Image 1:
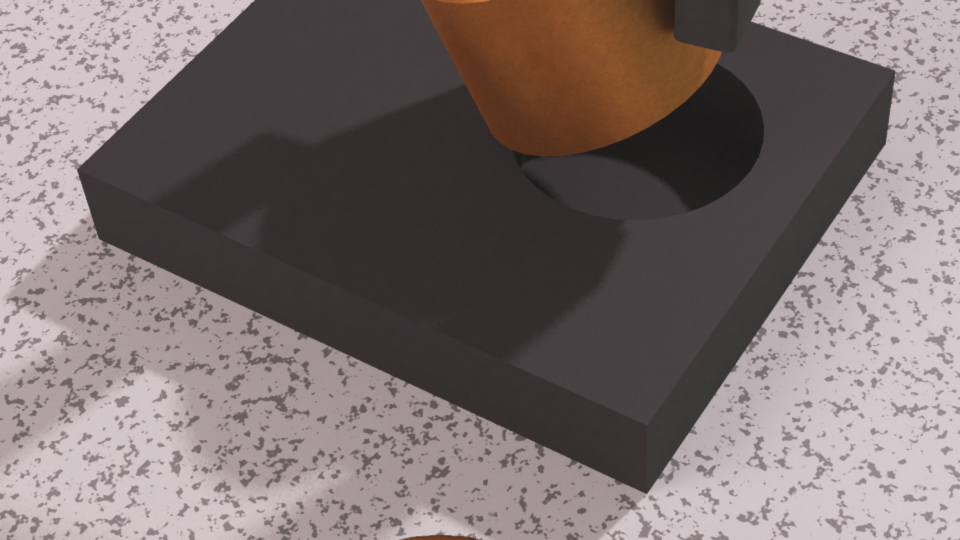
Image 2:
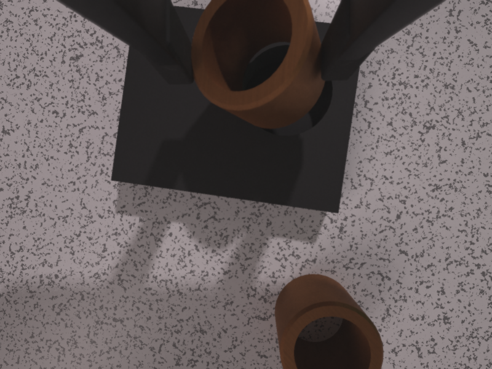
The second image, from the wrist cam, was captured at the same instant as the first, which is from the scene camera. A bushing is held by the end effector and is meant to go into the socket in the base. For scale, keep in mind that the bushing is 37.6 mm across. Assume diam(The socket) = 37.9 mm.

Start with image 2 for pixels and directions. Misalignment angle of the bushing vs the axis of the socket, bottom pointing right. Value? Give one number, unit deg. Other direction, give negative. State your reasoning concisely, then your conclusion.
Bottom at (274,79)
20 mm back along its center line: (254,55)
If it were straight, that would be at (279,51)
The difference has a component of 23.6 px left
At about 3.27 px/mm, that's 23.6 / 3.27 = 7.2 mm
Its rear end leans asin(7.2 / 20) = 21° that way, so its bottom points right
=> 21
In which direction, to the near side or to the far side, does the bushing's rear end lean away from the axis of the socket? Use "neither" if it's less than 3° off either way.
Near side
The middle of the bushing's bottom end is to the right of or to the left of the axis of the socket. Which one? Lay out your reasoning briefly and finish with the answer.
Bottom at (274,79), socket at (286,90)
Gap along the axis ≈ 8.9 mm
Pushed straight in, it lands at (273,88)
Its miss has a component of 13.3 px left
Scale that way ≈ 2.4 px/mm
Offset = 13.3 / 2.4 = 5.5 mm
=> Left
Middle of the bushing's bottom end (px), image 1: (603,70)
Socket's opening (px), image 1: (636,128)
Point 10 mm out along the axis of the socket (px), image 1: (635,78)
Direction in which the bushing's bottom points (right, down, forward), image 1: [0.41, 0.71, 0.57]
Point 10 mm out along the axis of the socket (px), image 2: (289,80)
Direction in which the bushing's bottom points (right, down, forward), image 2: [0.42, -0.02, 0.91]
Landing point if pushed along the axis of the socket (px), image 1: (604,115)
